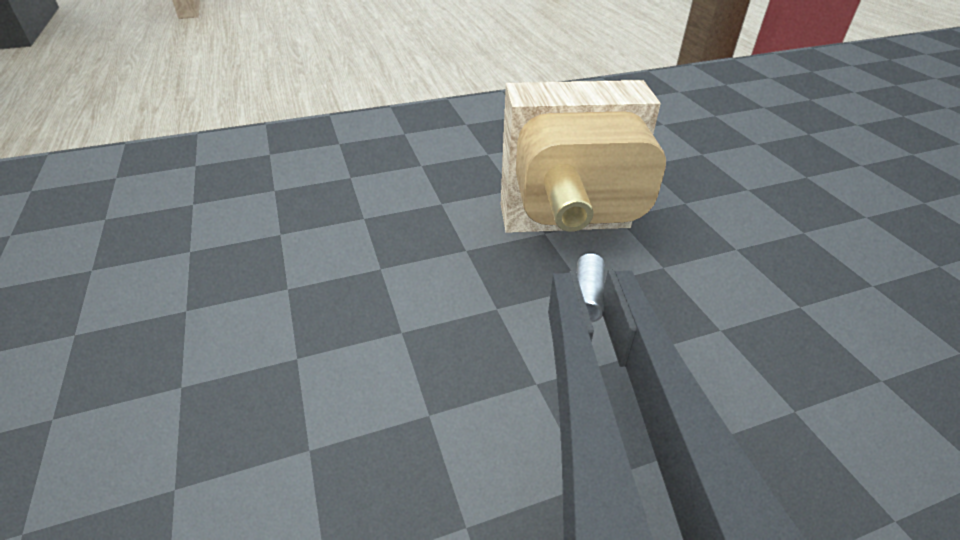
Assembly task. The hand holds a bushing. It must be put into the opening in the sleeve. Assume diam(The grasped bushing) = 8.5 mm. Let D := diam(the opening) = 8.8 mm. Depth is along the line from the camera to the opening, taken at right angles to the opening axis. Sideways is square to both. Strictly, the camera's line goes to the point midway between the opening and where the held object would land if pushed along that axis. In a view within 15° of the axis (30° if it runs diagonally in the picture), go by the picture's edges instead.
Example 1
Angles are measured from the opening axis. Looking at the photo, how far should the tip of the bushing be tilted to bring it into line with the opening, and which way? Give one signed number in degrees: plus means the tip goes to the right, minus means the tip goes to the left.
-14°

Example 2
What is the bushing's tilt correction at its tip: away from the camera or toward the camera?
The tip needs 6° toward the camera.

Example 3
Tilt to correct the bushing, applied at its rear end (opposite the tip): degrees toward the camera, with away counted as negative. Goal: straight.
-6°
